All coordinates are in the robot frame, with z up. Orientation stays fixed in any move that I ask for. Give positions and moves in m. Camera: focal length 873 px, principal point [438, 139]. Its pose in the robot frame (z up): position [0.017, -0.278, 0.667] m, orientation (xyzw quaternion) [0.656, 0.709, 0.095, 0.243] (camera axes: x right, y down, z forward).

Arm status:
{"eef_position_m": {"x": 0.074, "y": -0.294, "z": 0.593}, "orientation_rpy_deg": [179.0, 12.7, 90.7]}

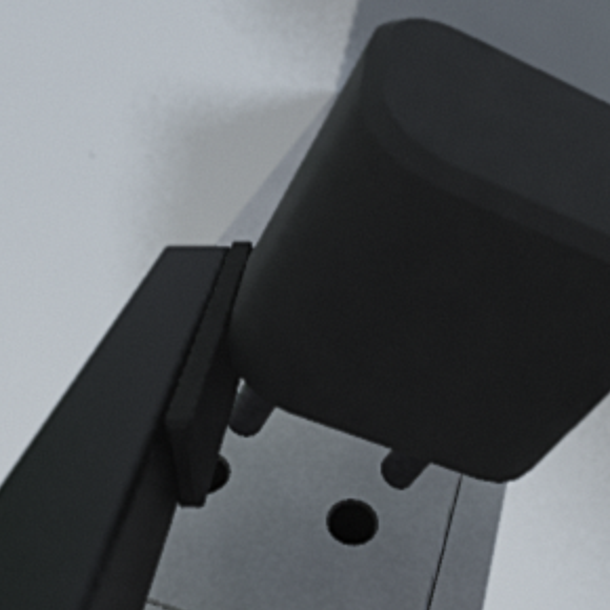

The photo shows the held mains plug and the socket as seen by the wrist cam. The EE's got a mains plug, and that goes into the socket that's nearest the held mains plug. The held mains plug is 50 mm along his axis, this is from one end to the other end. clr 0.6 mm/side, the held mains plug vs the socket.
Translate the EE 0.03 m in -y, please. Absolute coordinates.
{"x": 0.074, "y": -0.324, "z": 0.593}
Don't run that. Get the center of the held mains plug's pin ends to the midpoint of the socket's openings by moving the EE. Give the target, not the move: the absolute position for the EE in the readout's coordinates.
{"x": 0.083, "y": -0.300, "z": 0.593}
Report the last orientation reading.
[179.0, 12.7, 90.7]
